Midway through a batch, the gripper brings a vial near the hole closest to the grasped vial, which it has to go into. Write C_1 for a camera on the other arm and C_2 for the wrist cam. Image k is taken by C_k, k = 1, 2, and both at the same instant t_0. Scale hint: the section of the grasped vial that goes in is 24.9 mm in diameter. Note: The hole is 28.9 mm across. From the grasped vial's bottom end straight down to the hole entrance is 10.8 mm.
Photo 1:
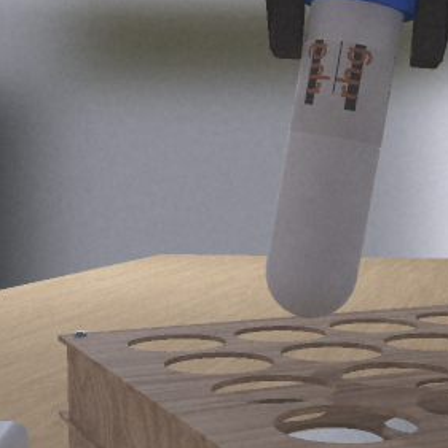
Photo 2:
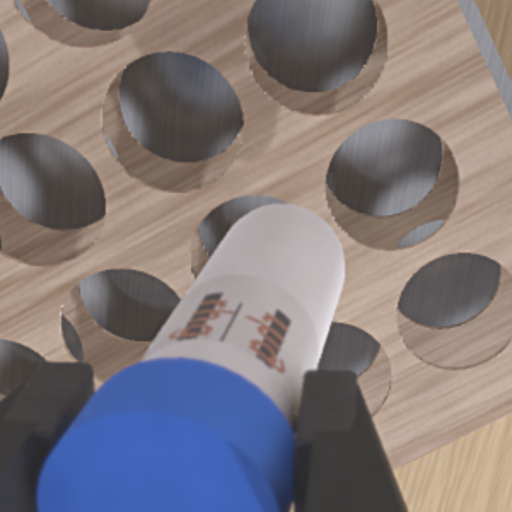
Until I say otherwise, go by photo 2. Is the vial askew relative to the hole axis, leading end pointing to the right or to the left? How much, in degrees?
10 degrees right
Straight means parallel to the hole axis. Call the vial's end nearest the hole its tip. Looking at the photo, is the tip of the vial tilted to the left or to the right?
To the right.
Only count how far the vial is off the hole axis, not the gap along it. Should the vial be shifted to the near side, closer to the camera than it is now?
No
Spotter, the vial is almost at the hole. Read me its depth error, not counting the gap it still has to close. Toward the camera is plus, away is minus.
+6.7 mm
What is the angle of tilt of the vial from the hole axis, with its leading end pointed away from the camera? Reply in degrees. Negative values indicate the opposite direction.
-1
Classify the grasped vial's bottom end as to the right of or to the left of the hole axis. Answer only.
Right
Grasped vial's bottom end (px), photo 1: (303, 316)
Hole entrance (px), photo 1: (332, 351)
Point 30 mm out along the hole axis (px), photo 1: (331, 243)
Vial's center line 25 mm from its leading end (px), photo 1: (319, 225)
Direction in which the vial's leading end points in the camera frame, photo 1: [-0.17, 0.98, 0.05]
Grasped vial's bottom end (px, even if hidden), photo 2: (292, 246)
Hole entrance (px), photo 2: (256, 259)
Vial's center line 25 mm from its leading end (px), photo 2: (269, 292)
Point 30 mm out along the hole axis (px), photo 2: (253, 312)
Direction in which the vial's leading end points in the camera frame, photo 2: [0.11, -0.43, 0.89]
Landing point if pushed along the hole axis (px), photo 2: (291, 230)
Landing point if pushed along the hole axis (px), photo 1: (303, 355)
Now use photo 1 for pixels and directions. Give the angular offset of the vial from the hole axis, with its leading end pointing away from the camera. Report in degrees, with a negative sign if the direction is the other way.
-1
